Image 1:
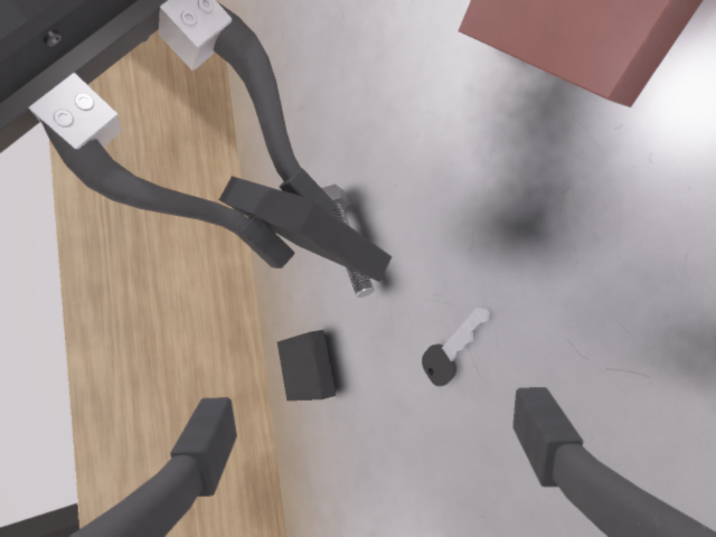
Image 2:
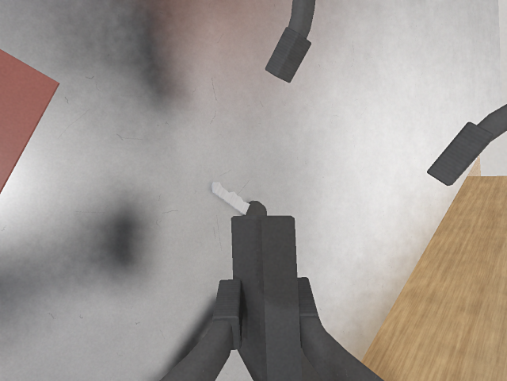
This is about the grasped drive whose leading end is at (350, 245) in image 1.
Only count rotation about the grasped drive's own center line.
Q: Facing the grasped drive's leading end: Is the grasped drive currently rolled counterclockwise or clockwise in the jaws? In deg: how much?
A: counterclockwise, 17°
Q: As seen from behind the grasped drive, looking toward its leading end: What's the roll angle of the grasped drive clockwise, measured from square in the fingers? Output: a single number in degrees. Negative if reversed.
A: 17
